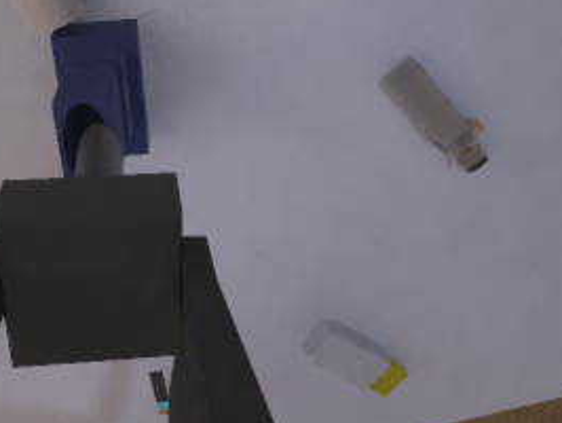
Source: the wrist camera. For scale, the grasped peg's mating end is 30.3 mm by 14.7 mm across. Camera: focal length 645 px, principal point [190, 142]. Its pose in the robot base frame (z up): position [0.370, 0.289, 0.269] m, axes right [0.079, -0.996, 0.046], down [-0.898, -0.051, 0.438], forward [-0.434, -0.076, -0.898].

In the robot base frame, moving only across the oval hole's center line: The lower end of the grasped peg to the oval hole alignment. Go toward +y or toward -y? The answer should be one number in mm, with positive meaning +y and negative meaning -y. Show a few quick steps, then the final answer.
Move to the right ≈ -5.3 mm, along [-0.15, -0.99, 0.00]
Move further from the camera ≈ 0.2 mm, along [-0.99, 0.15, 0.00]
y: -5.3 × -0.99 + 0.2 × 0.15 = 5.3 mm
Final answer: 5.3
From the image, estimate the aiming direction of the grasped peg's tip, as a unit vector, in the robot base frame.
[-0.01, 0.05, -1.00]
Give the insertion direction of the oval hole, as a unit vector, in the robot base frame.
[0.00, 0.00, -1.00]
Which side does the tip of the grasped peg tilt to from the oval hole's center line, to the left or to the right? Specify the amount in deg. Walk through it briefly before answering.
Tip at [100, 164]
50 mm back along its center line: [95, 254]
If it were straight, that would be at [84, 255]
The difference has a component of 10.2 px to the right
At about 3.92 px/mm, that's 10.2 / 3.92 = 2.6 mm
Its rear end leans asin(2.6 / 50) = 3° that way, so its tip points to the left
Final answer: 3° left
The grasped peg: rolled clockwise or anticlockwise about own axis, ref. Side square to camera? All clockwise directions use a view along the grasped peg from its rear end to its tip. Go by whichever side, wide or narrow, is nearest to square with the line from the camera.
anticlockwise
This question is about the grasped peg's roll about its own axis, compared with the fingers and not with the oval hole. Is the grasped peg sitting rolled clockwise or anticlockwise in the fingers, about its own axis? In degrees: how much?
0°
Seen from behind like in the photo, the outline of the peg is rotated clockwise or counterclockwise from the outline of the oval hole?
clockwise
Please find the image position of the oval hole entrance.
[87, 146]
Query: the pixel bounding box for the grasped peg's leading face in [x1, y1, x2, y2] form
[81, 125, 119, 200]
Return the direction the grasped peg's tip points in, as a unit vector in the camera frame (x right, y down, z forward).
[-0.10, -0.43, 0.90]
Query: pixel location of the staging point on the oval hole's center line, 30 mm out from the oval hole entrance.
[77, 190]
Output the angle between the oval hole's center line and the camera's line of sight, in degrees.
27
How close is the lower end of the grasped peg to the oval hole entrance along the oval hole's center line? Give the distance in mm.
11.2 mm
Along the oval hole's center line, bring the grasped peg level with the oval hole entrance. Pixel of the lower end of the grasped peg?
[102, 148]
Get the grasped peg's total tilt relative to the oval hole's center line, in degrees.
3
